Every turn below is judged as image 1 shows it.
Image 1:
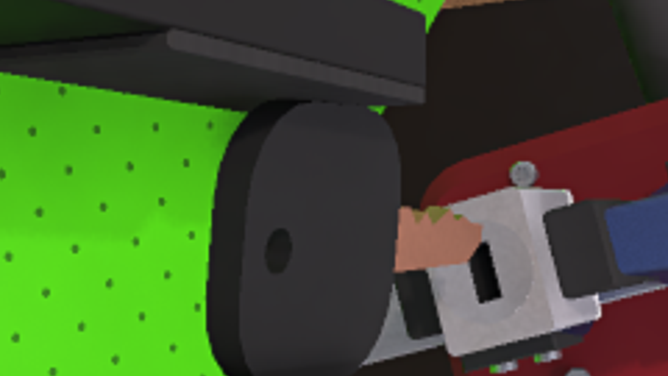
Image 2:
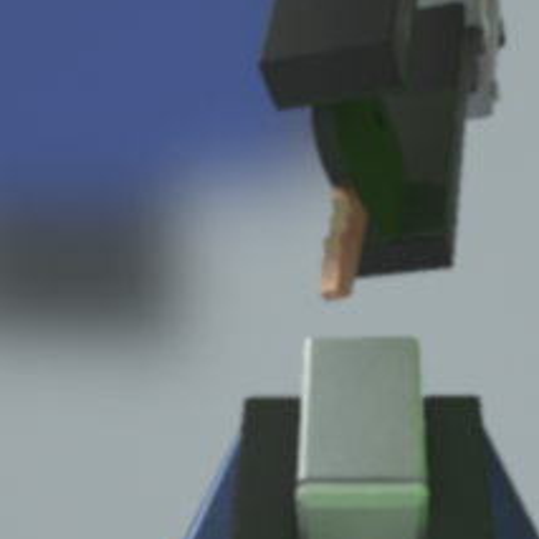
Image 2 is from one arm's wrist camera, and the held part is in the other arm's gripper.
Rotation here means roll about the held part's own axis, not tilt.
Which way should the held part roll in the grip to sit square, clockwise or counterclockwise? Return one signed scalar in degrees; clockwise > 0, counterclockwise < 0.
-8
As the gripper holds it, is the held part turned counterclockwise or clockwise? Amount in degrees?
8 degrees clockwise
